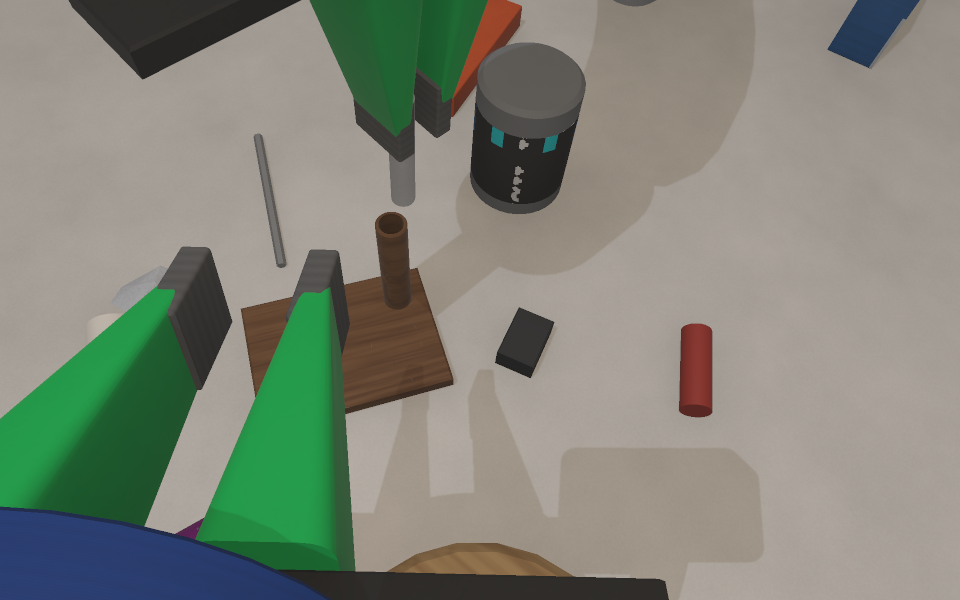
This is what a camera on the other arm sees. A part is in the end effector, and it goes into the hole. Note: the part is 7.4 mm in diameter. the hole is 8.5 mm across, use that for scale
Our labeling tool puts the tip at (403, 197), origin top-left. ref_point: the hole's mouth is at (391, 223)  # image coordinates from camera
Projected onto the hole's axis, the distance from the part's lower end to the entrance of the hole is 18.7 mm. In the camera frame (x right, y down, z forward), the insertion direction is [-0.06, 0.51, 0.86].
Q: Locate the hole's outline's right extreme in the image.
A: (403, 223)

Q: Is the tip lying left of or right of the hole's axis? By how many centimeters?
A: right, 0.45 cm

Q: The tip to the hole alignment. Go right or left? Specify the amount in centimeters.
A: left, 0.45 cm

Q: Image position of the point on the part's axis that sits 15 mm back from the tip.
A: (402, 165)

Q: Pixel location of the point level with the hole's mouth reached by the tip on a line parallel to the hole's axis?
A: (405, 233)

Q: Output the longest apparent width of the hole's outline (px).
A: 25 px

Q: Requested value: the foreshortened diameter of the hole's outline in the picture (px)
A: 20 px

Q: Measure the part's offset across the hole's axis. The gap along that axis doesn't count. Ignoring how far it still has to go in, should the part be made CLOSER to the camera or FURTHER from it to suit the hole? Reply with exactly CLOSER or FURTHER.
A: FURTHER

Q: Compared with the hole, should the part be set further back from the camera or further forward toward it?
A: Further back

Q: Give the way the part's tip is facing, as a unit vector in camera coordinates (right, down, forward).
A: [-0.08, 0.48, 0.87]
